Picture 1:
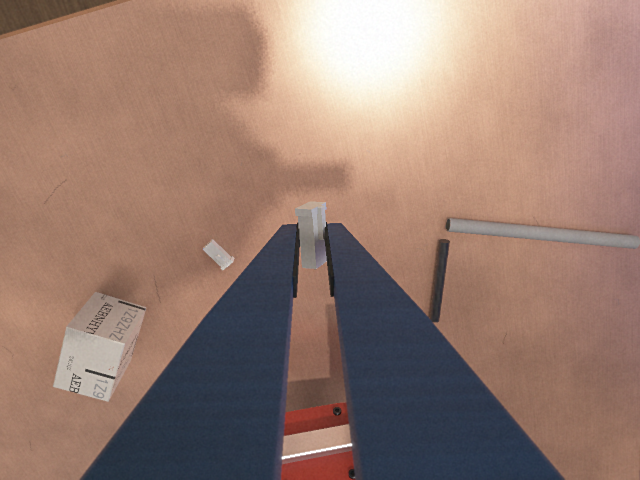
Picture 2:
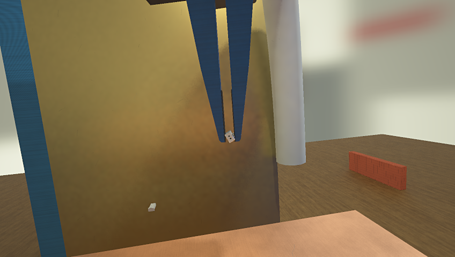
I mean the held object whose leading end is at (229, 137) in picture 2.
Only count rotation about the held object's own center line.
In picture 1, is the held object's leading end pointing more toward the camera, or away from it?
away

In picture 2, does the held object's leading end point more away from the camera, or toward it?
toward

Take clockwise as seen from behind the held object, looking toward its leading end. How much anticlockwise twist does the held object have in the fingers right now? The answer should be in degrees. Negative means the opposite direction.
-28
